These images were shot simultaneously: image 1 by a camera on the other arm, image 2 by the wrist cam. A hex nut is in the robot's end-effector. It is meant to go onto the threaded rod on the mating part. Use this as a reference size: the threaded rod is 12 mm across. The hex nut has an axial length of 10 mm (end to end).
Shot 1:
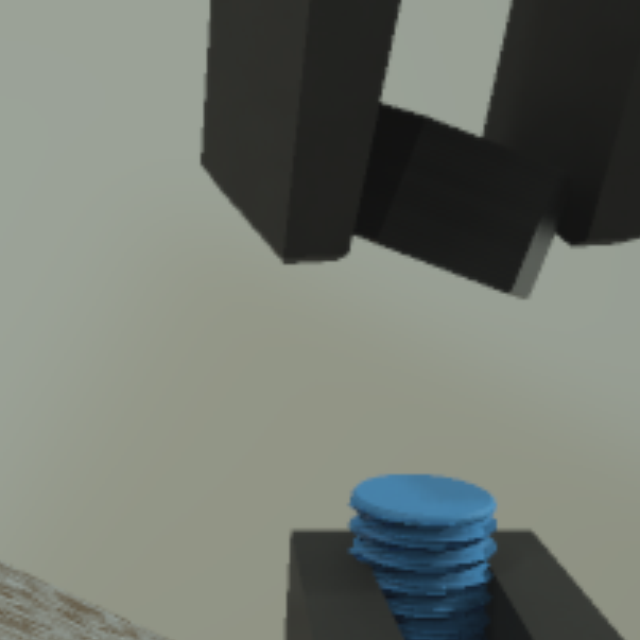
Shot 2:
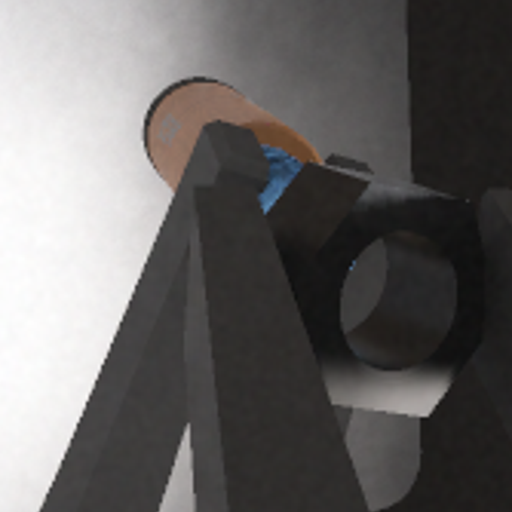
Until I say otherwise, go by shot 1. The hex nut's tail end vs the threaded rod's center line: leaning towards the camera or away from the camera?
Away
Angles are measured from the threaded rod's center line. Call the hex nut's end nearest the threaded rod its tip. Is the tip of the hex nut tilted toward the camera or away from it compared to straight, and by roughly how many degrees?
Toward the camera, 9°
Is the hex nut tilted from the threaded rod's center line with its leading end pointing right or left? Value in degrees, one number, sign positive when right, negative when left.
-20
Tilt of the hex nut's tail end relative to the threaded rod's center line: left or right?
Right
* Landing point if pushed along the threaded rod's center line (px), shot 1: [396, 492]
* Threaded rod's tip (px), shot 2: [307, 237]
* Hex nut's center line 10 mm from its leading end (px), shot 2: [398, 300]
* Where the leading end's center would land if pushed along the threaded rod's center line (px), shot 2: [289, 229]
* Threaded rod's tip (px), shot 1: [423, 494]
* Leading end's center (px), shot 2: [332, 271]
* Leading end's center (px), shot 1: [403, 253]
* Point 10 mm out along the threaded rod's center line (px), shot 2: [328, 258]
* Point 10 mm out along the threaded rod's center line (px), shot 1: [426, 375]
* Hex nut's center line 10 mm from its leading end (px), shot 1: [450, 137]
